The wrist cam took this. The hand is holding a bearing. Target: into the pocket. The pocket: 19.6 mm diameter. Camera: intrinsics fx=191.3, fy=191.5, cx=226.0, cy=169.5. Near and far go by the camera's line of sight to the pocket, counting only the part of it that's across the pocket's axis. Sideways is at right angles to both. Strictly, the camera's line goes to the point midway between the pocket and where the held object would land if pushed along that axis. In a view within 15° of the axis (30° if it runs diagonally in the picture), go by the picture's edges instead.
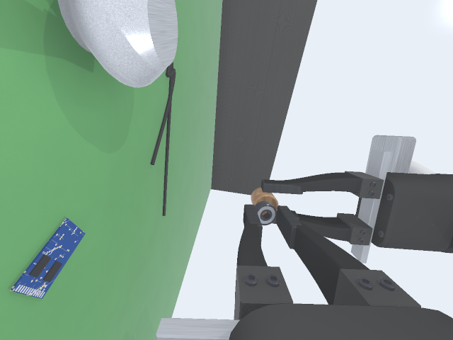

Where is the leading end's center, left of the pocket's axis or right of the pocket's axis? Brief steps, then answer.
Leading end at (263, 211), pocket at (266, 206)
Gap along the axis ≈ 7.6 mm
Pushed straight in, it lands at (261, 207)
Its miss has a component of 4.9 px left
Scale that way ≈ 1.11 px/mm
Offset = 4.9 / 1.11 = 4.4 mm
Final answer: left

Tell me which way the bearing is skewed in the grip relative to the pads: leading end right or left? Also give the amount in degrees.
9° left

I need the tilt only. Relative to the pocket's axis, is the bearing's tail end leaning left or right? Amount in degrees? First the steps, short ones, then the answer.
Leading end at (263, 211)
10 mm back along its center line: (267, 216)
If it were straight, that would be at (265, 216)
The difference has a component of 1.5 px right
At about 1.23 px/mm, that's 1.5 / 1.23 = 1.2 mm
Its tail end leans asin(1.2 / 10) = 7° that way, so its leading end points left
Final answer: 7° right

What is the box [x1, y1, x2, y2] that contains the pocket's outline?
[255, 196, 277, 216]

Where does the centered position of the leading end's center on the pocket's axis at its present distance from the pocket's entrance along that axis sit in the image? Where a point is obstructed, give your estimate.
(268, 210)

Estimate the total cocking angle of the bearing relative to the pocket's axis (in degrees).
9
